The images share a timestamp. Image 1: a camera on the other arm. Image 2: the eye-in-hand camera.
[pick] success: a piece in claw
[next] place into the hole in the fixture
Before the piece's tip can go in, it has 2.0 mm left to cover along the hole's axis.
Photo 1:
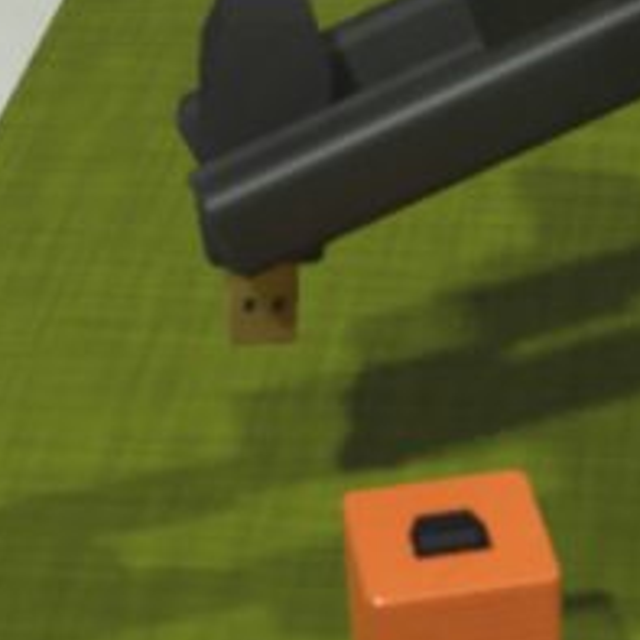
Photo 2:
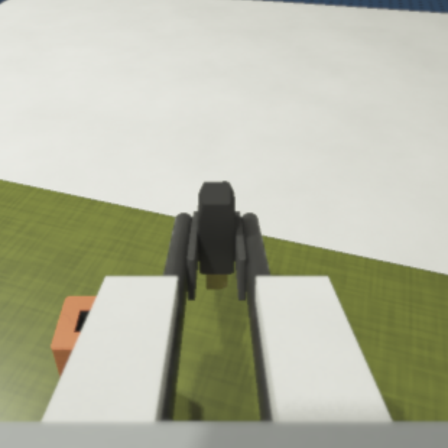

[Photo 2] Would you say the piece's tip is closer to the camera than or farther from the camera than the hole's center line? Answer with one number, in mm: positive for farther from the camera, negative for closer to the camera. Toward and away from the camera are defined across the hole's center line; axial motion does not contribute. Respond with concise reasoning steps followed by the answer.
Photo 2: lower end at (217, 280), hole at (88, 320)
Photo 1: lower end at (259, 329), hole at (448, 533)
Let g be the gap along the axis, d the offset away from photo 2's camera, and s the offset to the right in photo 2
s ≈ 43.7 mm
In photo 2 it looks 0.6 mm out along the axis: 0.64 g + 0.76 d - 0.15 s = 0.6
In photo 1 it looks 25.3 mm out along the axis: 0.79 g - 0.2 d + 0.58 s = 25.3
Solving: g = 1.9 mm, d = 7.8 mm
Answer: +7.8
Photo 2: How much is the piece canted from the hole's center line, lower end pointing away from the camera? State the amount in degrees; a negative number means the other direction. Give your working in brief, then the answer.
If it were straight, the piece would be seen about 42° from end-on
It's seen about 36° from end-on
Its tail end leans 42 - 36 = 6° closer to the camera, so its lower end points farther from the camera
Answer: +6
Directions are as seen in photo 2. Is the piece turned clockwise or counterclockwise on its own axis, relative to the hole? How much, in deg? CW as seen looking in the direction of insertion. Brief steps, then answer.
Across its lower end, its midline runs from (206, 280) to (227, 280)
Matched to the hole, that would run from (206, 280) to (227, 280)
So it's rolled about 0°
Answer: 0°
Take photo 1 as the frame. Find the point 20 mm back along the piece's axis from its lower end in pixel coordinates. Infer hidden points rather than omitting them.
(262, 182)
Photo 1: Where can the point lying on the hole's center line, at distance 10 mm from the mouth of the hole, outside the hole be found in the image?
(445, 458)
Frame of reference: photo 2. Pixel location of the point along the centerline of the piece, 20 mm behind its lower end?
(216, 242)
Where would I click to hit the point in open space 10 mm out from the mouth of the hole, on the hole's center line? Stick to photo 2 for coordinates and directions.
(84, 300)
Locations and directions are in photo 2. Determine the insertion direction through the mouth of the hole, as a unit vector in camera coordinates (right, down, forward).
[0.00, 0.83, 0.55]
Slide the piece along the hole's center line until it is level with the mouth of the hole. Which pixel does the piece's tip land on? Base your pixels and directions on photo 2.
(217, 284)
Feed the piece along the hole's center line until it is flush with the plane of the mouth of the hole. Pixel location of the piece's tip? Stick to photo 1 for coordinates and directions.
(260, 343)
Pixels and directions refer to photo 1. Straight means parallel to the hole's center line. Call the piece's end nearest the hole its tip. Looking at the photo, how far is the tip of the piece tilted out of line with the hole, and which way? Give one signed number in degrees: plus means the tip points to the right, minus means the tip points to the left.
-5°
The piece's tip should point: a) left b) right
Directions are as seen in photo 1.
b
